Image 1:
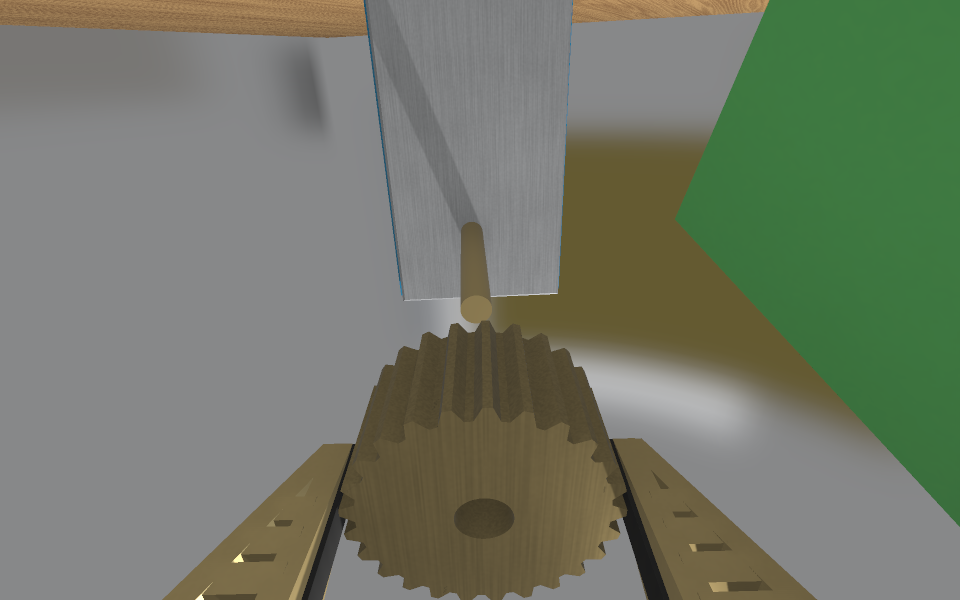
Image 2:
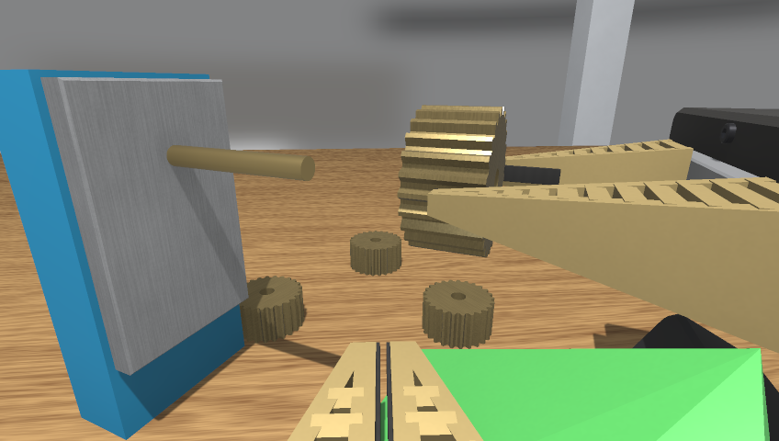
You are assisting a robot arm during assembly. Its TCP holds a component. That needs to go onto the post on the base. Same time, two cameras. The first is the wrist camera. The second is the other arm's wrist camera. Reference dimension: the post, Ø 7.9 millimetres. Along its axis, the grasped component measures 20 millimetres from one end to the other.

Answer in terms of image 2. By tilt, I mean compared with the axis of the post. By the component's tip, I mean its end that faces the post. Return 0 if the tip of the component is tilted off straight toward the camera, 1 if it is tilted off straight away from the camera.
0

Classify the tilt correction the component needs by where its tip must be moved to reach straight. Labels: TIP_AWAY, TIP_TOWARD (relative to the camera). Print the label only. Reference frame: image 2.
TIP_AWAY

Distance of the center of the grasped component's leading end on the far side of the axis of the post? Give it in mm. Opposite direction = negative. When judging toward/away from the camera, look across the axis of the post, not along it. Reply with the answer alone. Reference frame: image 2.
-0.2

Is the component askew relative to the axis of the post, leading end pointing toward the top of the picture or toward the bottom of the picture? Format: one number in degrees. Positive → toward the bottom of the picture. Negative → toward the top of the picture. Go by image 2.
0
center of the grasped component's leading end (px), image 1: (482, 416)
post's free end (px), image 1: (476, 309)
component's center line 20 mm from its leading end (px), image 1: (484, 517)
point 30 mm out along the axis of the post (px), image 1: (480, 385)
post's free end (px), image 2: (308, 168)
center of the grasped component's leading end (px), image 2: (421, 177)
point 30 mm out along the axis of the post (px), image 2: (395, 177)
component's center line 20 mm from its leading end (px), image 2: (494, 183)
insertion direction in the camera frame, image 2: [-0.92, -0.13, 0.38]
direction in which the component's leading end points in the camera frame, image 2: [-0.93, -0.12, 0.35]
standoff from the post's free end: 37.9 mm
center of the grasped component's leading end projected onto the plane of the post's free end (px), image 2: (307, 166)
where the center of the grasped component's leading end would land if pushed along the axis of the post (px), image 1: (476, 312)
